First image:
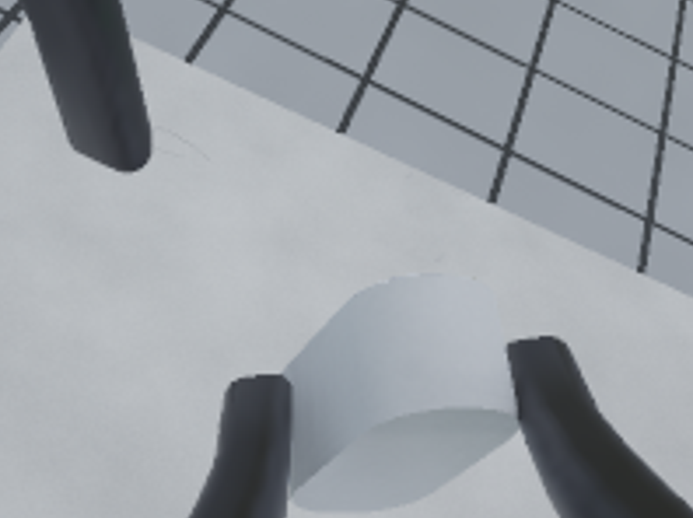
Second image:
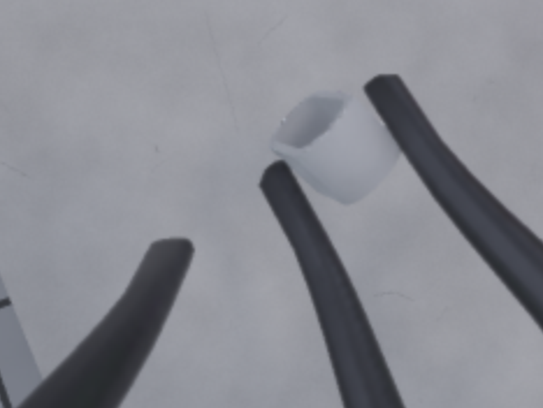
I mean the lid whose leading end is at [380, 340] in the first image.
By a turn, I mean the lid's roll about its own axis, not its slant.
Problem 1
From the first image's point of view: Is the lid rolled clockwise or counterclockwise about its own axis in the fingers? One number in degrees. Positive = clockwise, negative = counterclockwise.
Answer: +29

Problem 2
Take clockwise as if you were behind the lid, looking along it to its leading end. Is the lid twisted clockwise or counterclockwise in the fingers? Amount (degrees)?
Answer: 29 degrees clockwise
